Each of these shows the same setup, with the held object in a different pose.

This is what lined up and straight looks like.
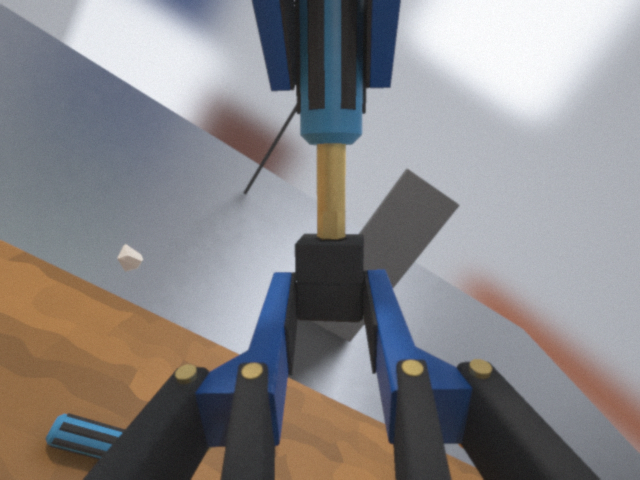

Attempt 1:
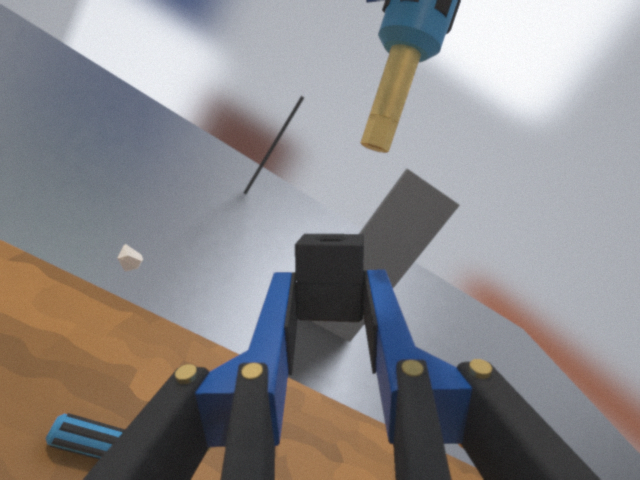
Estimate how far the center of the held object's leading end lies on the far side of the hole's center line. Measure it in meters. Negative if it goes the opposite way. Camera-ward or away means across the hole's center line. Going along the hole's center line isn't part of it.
-0.001
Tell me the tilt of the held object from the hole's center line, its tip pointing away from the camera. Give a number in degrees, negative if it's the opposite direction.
-5
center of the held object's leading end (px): (373, 149)
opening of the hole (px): (331, 238)
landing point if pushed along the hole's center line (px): (372, 239)

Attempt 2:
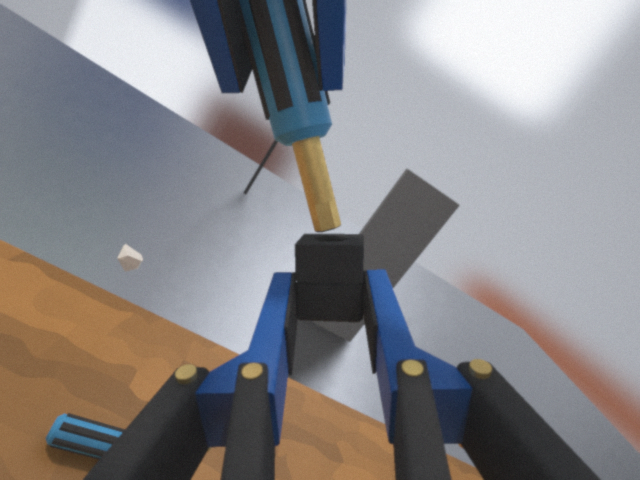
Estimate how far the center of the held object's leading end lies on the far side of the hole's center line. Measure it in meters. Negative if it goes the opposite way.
0.003
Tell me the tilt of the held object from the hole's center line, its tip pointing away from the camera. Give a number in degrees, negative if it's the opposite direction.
-2
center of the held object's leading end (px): (328, 229)
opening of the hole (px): (331, 238)
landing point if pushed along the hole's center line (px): (328, 236)

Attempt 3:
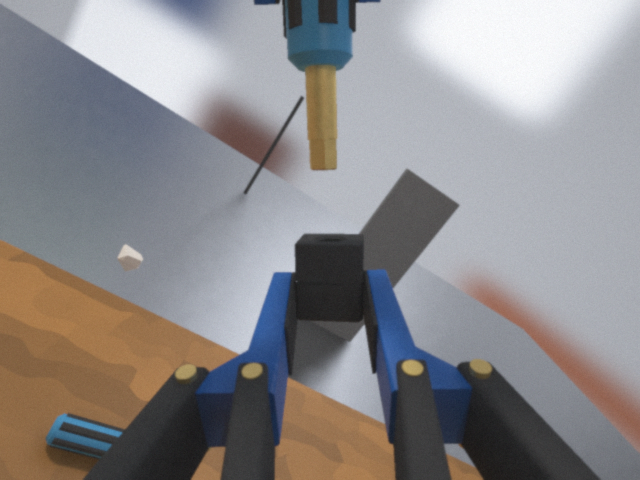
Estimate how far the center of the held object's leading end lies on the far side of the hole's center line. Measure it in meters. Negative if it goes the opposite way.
-0.001
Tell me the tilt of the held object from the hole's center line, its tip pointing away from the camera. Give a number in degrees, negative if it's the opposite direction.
2
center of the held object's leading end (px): (323, 169)
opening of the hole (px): (331, 238)
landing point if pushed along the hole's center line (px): (323, 238)

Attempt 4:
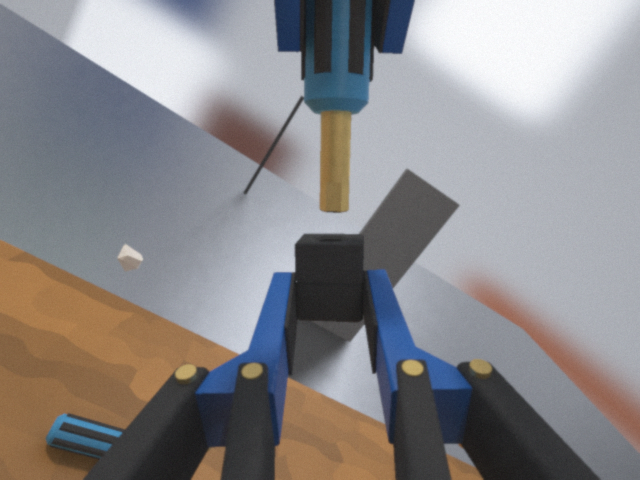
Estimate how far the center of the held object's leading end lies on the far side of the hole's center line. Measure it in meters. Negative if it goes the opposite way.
-0.003
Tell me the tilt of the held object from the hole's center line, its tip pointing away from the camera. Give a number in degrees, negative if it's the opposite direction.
0
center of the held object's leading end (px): (334, 211)
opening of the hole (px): (331, 238)
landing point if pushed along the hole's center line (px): (334, 240)

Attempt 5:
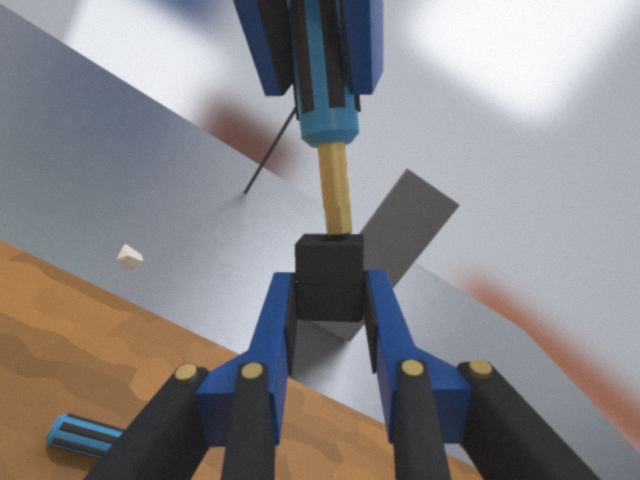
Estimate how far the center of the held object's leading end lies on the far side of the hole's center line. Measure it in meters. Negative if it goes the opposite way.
0.004
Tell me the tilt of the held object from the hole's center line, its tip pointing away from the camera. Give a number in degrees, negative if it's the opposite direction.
-5
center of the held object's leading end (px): (339, 234)
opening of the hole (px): (331, 238)
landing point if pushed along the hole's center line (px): (339, 236)

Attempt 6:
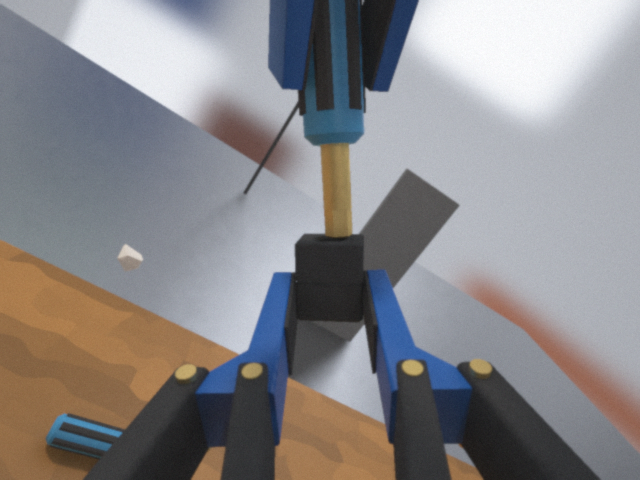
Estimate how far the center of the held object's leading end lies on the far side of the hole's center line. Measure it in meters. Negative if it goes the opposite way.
0.003
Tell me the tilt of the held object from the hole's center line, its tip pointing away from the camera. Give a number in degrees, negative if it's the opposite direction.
0
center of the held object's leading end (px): (339, 236)
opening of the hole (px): (331, 238)
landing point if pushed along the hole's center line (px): (339, 237)

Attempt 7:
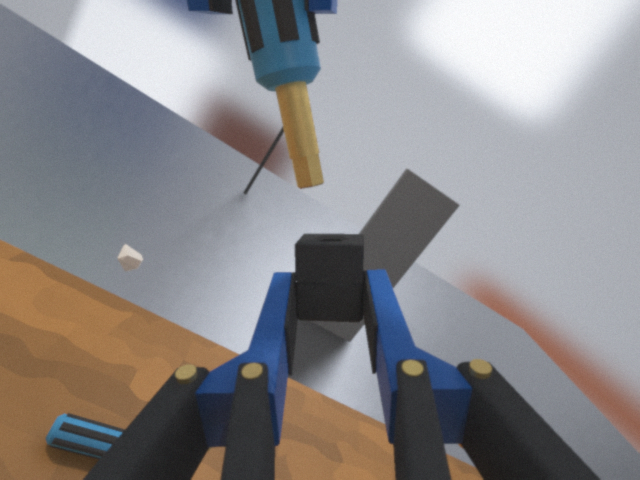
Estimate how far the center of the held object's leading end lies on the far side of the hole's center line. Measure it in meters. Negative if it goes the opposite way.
-0.003
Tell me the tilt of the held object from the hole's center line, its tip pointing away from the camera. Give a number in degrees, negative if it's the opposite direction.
3
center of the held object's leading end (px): (310, 186)
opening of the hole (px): (331, 238)
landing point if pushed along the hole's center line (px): (311, 240)
